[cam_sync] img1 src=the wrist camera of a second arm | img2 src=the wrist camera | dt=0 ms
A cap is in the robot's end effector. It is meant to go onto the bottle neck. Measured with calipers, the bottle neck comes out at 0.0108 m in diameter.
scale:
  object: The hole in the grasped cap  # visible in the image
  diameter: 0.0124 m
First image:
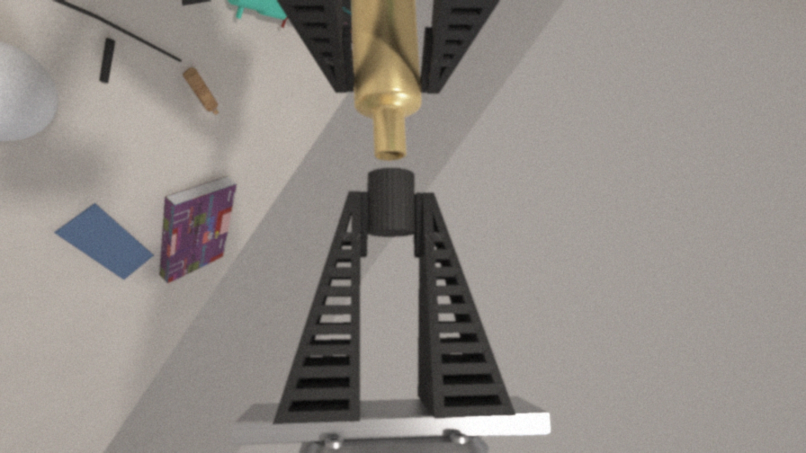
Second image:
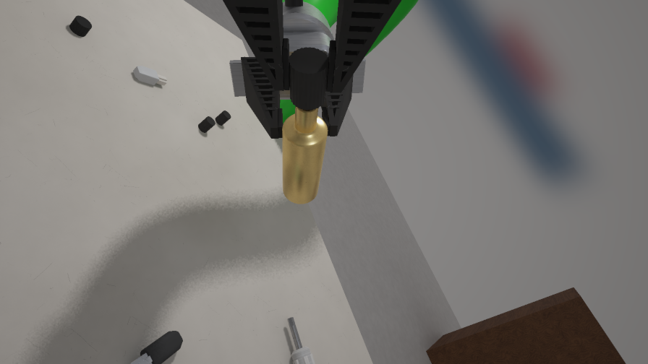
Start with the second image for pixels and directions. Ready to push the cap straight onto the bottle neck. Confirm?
No. Swing the cap's rear end 2° right, pivoting on its leading end. Shift the cap 1.6 mm farther from the camera. Then slide it straight on.
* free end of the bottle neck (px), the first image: (390, 155)
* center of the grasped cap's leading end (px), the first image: (390, 174)
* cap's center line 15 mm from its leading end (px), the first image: (391, 218)
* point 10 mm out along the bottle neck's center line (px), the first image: (391, 184)
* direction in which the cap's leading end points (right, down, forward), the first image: [-0.01, -0.98, 0.19]
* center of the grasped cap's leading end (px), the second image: (307, 96)
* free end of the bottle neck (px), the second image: (307, 104)
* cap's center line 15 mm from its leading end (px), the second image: (308, 70)
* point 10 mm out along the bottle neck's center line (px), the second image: (308, 87)
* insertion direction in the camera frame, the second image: [-0.08, 0.53, 0.85]
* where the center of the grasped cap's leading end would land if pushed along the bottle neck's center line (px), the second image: (307, 106)
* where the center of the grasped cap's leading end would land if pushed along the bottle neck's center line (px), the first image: (390, 157)
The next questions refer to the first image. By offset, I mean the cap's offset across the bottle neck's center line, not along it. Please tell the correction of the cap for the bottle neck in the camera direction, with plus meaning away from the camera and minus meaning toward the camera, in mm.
-1.6 mm
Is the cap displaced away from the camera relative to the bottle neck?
Yes
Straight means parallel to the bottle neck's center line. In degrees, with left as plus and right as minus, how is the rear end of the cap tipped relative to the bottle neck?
+2°
